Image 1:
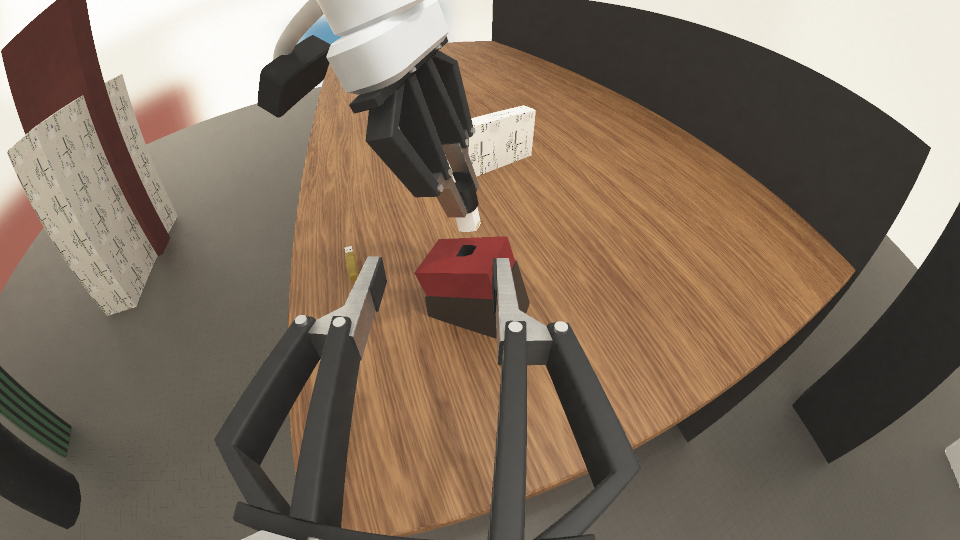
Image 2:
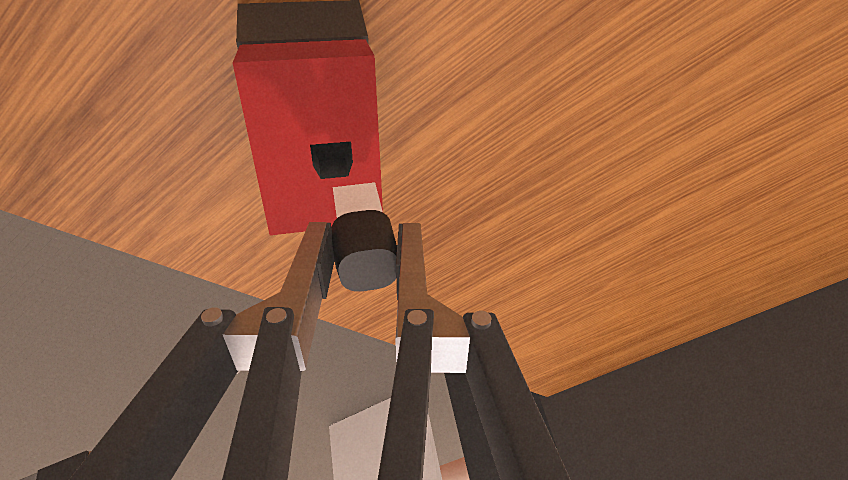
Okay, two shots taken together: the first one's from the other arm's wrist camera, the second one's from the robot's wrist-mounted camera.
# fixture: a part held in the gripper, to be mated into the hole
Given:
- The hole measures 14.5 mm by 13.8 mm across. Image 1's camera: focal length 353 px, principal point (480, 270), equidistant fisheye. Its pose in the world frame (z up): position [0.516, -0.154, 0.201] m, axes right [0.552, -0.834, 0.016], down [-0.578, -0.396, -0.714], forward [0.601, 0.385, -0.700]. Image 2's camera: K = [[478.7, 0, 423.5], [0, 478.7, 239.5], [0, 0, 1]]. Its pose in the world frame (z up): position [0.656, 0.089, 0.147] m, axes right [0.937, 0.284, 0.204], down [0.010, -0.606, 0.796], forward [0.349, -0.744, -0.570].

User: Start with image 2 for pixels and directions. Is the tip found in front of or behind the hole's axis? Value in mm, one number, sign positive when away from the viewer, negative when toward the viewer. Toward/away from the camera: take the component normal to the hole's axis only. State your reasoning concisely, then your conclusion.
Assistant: Image 2: tip at (355, 200), hole at (332, 160)
Image 1: tip at (470, 226), hole at (466, 250)
Let g be the gap along the axis, d the offset away from image 2's camera, and s the offset to the right in image 2
s ≈ 5.4 mm
In image 2 it looks 14.3 mm out along the axis: 0.41 g + 0.91 d - 0.03 s = 14.3
In image 1 it looks 15.5 mm out along the axis: 0.85 g - 0.28 d + 0.44 s = 15.5
Solving: g = 18.0 mm, d = 7.8 mm
Answer: +7.8
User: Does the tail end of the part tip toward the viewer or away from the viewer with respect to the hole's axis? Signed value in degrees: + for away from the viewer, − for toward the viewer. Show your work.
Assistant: If it were straight, the part would be seen about 29° from end-on
It's seen about 36° from end-on
Its tail end leans 36 - 29 = 7° away from the viewer, so its tip points toward the viewer
Answer: +7
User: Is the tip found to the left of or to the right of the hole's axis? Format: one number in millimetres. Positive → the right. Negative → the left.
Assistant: +5.4
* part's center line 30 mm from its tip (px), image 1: (462, 192)
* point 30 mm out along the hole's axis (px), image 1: (453, 218)
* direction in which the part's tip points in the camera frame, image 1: [0.19, 0.75, 0.63]
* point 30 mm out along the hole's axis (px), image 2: (338, 200)
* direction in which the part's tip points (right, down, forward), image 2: [-0.22, -0.64, 0.73]
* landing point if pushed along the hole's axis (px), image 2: (350, 177)
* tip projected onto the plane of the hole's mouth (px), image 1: (477, 245)
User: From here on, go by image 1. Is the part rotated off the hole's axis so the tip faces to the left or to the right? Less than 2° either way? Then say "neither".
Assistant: left
